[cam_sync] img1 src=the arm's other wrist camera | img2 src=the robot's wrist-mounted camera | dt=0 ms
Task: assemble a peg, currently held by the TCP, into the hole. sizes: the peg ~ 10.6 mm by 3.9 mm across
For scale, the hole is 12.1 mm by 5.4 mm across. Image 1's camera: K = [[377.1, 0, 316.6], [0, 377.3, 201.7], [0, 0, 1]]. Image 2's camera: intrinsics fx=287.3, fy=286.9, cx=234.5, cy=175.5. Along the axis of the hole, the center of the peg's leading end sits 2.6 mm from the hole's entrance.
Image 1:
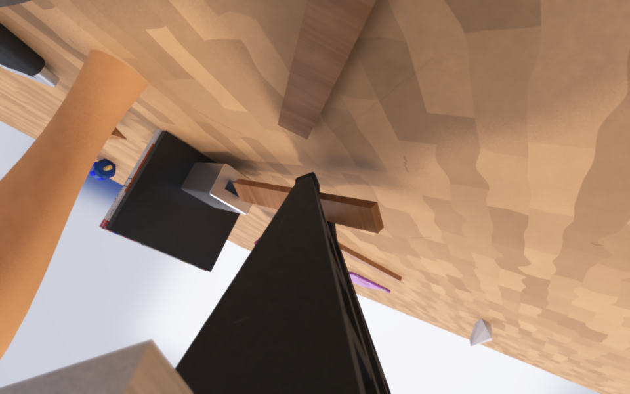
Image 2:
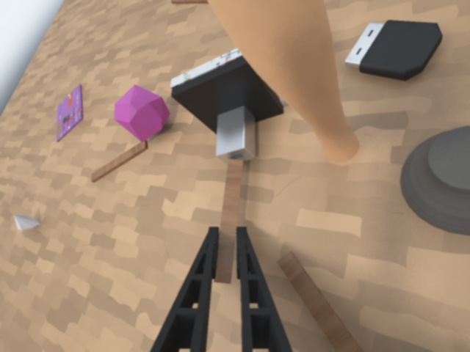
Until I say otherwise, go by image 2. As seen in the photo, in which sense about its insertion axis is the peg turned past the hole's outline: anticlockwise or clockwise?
clockwise
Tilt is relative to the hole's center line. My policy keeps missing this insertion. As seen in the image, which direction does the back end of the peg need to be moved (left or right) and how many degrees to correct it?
Right, 5 degrees
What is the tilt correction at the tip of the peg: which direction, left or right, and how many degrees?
Left, 5°
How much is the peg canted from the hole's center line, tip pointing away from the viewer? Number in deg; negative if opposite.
-3
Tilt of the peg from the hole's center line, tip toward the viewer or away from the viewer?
toward
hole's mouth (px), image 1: x=236, y=189
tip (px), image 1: x=239, y=189
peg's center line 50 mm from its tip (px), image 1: x=310, y=204
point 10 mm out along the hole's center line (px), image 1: x=246, y=191
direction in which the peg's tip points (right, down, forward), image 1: [-0.71, -0.14, 0.69]
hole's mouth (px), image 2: x=235, y=157
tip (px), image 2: x=235, y=160
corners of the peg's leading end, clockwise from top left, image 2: x=228, y=158, x=243, y=160, x=243, y=162, x=228, y=161
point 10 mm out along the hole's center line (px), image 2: x=235, y=169
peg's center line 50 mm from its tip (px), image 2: x=228, y=229
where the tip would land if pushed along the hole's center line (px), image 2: x=235, y=157
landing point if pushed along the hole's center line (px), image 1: x=236, y=189
